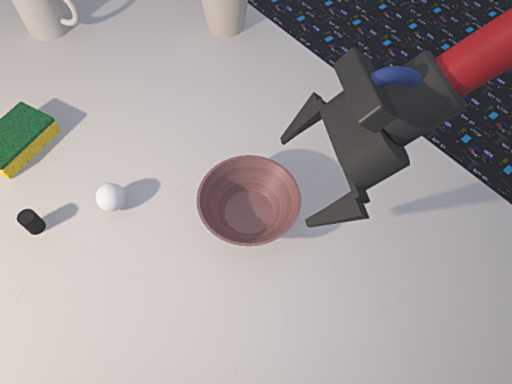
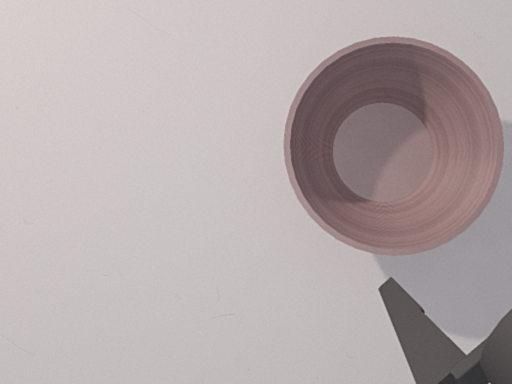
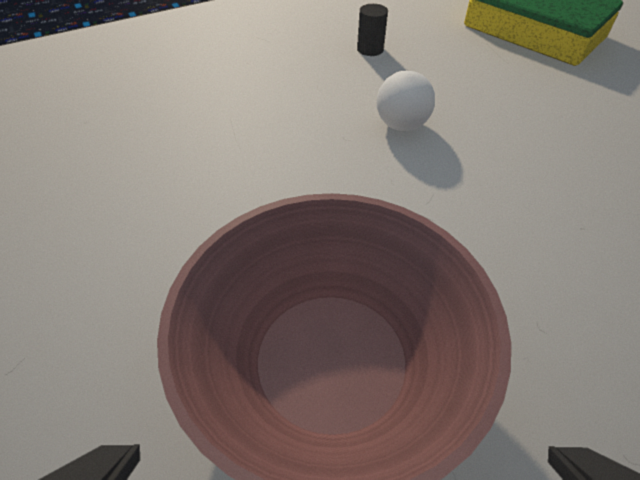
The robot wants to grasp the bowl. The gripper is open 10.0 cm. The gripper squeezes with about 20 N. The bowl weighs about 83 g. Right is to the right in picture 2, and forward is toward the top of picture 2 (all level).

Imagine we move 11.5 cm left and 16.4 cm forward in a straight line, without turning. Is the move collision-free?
Yes
